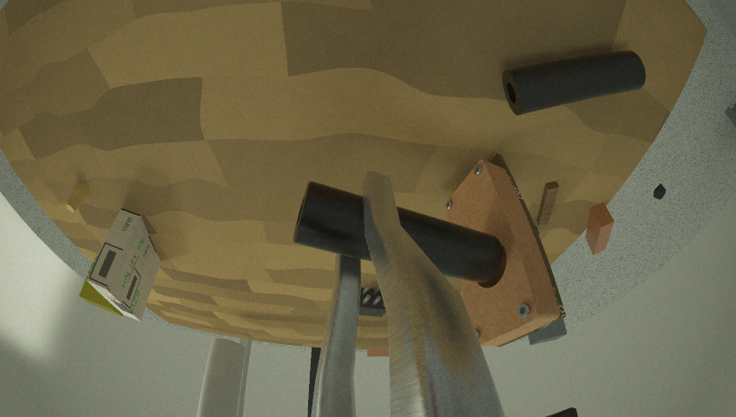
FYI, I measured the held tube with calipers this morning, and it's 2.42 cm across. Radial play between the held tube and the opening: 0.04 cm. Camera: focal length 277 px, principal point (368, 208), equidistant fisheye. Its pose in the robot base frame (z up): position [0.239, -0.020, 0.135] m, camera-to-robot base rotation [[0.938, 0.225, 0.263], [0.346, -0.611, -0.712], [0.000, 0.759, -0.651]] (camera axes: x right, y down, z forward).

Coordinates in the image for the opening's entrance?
(488, 263)
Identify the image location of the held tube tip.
(484, 258)
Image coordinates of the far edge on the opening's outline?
(474, 260)
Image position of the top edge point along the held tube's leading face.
(489, 234)
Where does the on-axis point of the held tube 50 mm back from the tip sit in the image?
(395, 236)
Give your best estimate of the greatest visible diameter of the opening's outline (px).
50 px
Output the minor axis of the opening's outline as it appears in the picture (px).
32 px
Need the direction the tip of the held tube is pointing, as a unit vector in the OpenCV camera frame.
[0.92, 0.26, 0.28]
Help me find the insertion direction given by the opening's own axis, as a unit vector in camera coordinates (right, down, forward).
[0.94, 0.23, 0.26]
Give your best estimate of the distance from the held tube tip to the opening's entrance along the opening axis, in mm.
3.2 mm
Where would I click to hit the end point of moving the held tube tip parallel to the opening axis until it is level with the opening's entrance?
(489, 259)
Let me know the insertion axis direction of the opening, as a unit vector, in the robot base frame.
[1.00, 0.00, 0.00]
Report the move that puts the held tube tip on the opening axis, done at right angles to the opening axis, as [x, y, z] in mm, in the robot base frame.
[0.0, -0.9, 1.7]
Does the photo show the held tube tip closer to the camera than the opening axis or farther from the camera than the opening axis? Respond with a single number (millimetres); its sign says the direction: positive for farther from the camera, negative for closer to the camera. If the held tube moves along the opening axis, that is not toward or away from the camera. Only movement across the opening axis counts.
0.3
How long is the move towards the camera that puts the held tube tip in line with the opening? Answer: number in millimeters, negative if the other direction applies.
0.3
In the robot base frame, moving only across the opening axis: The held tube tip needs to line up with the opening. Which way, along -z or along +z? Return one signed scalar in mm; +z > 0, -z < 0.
1.7
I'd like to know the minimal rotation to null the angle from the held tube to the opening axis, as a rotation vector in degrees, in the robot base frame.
[0, 1, 2]
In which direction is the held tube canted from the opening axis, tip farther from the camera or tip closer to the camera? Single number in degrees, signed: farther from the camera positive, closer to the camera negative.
1
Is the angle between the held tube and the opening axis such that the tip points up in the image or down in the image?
down
